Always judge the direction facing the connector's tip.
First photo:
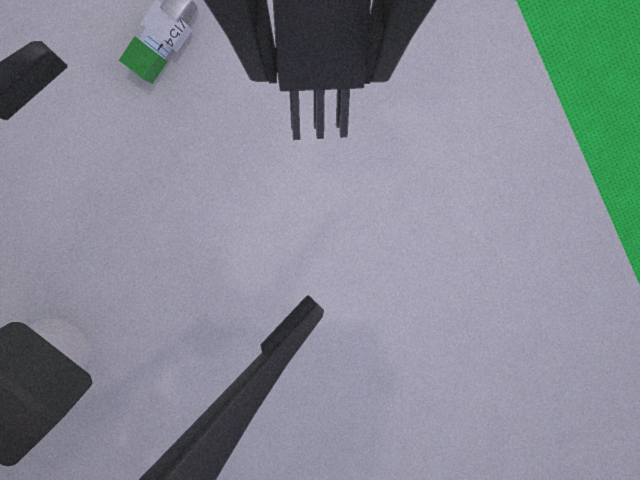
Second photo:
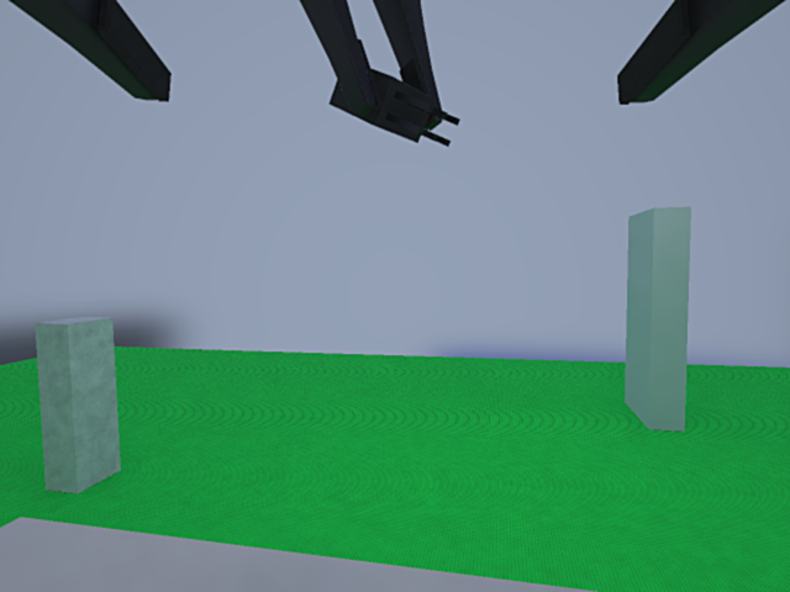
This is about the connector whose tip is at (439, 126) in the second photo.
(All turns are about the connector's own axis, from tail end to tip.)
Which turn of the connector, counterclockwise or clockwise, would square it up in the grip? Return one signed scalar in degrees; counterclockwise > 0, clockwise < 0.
7
